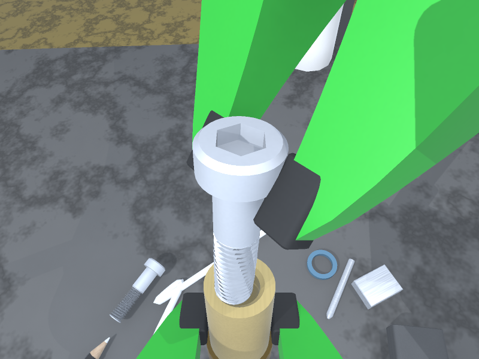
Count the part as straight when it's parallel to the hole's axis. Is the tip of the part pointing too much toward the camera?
No
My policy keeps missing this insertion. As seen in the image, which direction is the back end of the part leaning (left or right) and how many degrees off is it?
Right, 2 degrees
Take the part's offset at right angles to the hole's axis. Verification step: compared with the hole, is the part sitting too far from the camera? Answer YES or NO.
NO
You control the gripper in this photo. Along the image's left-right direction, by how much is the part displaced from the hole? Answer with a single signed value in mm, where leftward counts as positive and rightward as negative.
+1.8 mm
